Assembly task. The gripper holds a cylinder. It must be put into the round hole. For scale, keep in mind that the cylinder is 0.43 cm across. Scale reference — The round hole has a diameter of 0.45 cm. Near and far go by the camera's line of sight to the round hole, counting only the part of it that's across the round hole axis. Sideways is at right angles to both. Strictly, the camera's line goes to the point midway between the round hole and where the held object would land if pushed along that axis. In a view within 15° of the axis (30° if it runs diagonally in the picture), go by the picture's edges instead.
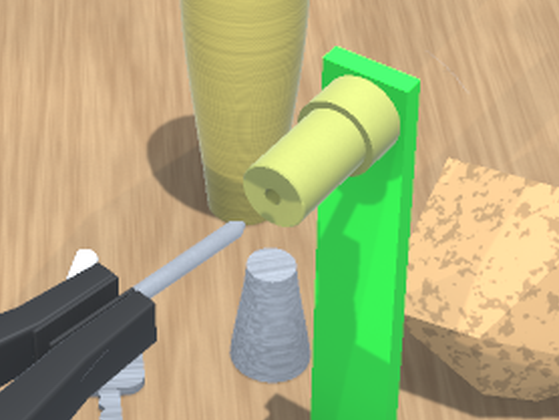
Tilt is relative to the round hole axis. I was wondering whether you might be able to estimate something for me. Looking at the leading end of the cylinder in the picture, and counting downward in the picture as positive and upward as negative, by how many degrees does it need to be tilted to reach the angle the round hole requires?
-7°

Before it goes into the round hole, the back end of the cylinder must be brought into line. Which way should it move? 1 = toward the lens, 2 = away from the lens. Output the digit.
1
